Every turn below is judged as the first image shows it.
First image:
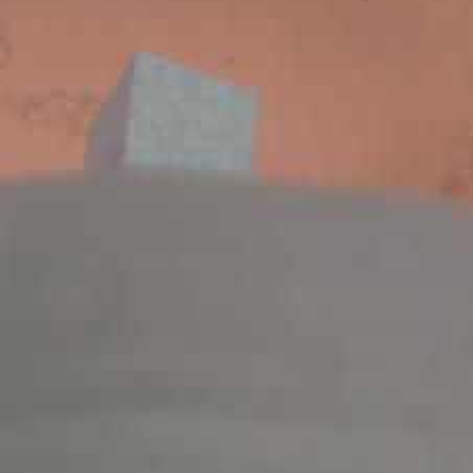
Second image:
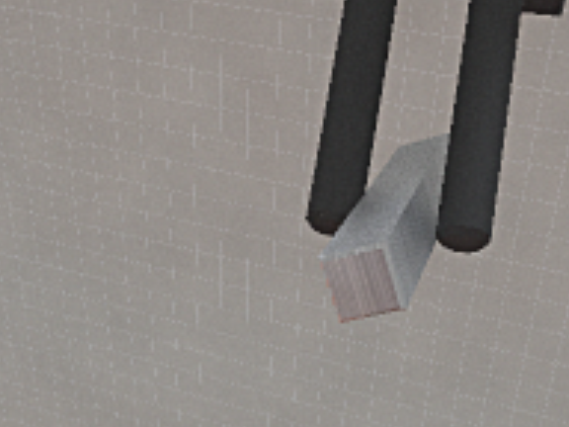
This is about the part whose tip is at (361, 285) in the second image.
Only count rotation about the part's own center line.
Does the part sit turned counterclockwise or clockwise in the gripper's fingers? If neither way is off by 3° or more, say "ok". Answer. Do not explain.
Clockwise
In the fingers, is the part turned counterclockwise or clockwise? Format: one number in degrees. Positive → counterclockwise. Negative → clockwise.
-22.7
